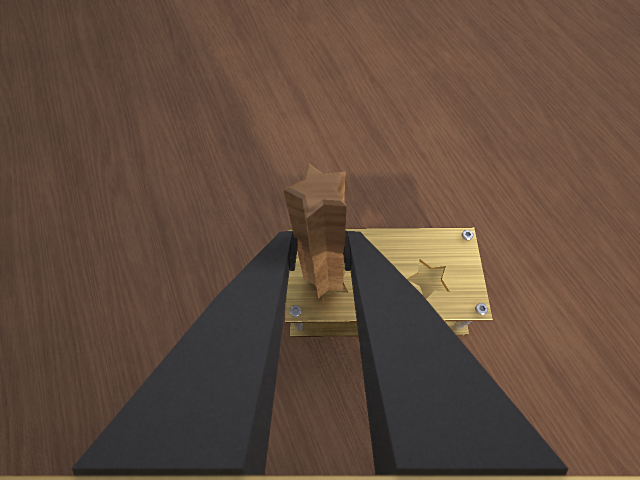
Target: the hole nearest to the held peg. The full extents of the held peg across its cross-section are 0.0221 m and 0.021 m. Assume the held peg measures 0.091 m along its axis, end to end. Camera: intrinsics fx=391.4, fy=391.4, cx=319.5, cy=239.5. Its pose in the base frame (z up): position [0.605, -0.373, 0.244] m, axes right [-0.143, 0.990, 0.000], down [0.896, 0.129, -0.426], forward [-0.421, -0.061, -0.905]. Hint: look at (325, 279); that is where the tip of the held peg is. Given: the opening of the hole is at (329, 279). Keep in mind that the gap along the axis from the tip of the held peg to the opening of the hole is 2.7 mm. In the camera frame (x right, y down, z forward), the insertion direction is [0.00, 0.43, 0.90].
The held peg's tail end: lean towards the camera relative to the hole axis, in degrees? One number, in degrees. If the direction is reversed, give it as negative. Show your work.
Tip at (325, 279)
50 mm back along its center line: (321, 239)
If it were straight, that would be at (326, 240)
The difference has a component of 0.0 px away from the camera
At about 2.12 px/mm, that's 0.0 / 2.12 = 0.0 mm
Its tail end leans asin(0.0 / 50) = 0° that way
Answer: 0
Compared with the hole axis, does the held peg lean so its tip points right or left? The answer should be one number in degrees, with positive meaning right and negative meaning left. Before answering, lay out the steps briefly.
Tip at (325, 279)
50 mm back along its center line: (321, 239)
If it were straight, that would be at (326, 240)
The difference has a component of 4.6 px left
At about 2.35 px/mm, that's 4.6 / 2.35 = 2.0 mm
Its tail end leans asin(2.0 / 50) = 2° that way, so its tip points right
Answer: 2
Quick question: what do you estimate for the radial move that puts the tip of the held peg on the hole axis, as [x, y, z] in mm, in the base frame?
[-1.0, 2.2, 0.0]
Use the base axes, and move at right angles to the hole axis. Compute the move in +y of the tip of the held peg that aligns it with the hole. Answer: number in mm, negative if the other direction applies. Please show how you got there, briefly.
Move right ≈ 2.3 mm, along [-0.09, 1.00, 0.00]
Move away from the camera ≈ 0.8 mm, along [-1.00, -0.09, 0.00]
y: 2.3 × 1.0 + 0.8 × -0.09 = 2.2 mm
Answer: 2.2
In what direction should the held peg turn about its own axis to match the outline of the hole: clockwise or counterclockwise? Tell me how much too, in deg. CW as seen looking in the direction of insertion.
counterclockwise, 1 degree
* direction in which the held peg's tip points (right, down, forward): [0.04, 0.43, 0.90]
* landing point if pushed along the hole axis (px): (325, 281)
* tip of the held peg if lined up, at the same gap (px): (329, 278)
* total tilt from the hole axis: 2 degrees
